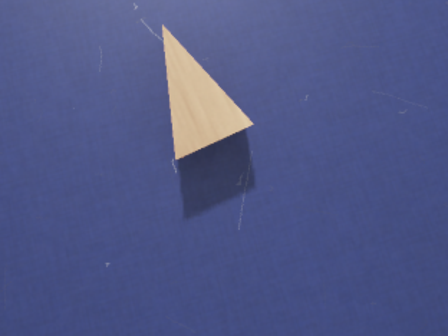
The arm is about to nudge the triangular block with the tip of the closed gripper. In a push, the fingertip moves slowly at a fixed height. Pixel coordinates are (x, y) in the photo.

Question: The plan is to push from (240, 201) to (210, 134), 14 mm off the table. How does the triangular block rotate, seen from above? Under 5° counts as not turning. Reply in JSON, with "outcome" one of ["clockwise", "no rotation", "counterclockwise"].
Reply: {"outcome": "no rotation"}
